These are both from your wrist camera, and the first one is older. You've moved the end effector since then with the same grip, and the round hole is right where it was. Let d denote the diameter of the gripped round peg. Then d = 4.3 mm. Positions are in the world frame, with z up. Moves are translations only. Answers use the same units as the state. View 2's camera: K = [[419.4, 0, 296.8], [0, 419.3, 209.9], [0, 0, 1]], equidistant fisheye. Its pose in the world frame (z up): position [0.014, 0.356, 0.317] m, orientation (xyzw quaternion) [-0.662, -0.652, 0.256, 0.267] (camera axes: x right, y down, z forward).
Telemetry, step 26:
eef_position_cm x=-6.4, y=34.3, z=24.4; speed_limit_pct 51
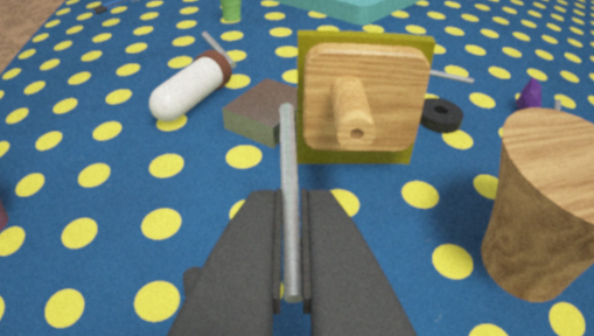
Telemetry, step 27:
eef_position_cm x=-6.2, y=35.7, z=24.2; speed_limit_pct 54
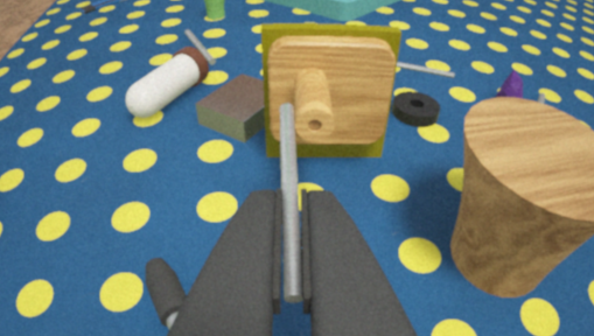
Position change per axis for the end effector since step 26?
x=0.2, y=1.4, z=-0.2

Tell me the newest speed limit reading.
54%

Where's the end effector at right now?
x=-6.2, y=35.7, z=24.2
